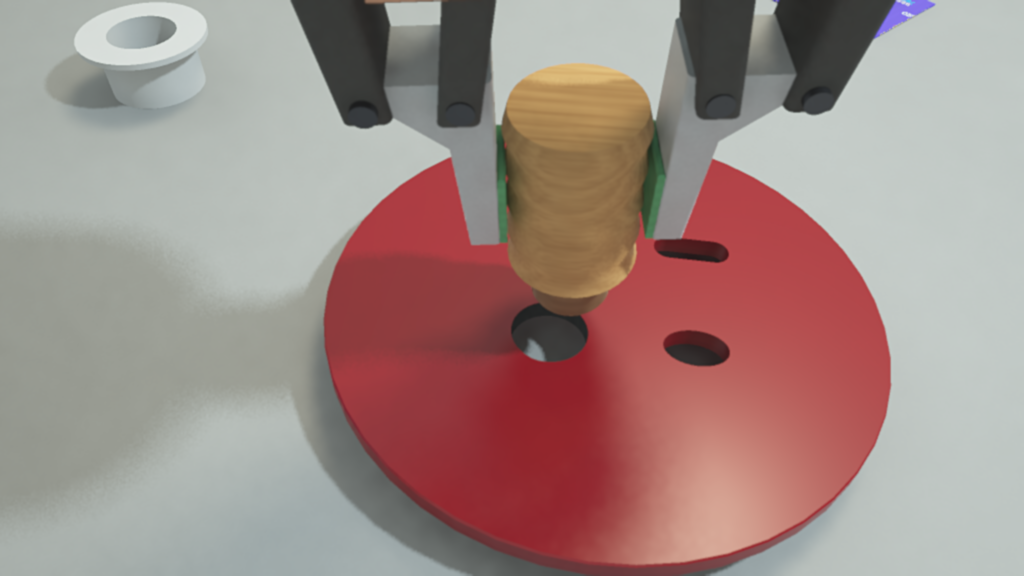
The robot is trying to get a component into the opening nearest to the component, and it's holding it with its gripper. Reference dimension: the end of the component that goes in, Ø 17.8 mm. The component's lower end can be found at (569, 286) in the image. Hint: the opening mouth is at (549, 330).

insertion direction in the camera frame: [-0.03, 0.68, 0.73]
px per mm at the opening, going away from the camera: 3.3
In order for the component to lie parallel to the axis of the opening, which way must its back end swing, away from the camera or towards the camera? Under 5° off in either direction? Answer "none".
none
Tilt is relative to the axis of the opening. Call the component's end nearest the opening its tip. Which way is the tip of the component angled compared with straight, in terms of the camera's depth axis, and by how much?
Away from the camera, 4°
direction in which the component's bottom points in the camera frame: [0.03, 0.64, 0.77]
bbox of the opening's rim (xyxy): [510, 301, 588, 361]
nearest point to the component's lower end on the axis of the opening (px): (552, 305)
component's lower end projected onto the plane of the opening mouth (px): (566, 312)
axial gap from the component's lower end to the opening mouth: 9.1 mm
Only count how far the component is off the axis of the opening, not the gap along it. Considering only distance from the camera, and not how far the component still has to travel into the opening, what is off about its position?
It is too far from the camera
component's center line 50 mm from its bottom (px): (578, 108)
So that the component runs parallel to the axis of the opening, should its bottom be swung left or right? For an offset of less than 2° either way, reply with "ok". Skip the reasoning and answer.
left
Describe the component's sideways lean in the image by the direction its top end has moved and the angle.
Left, 3°
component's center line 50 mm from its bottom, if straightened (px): (594, 98)
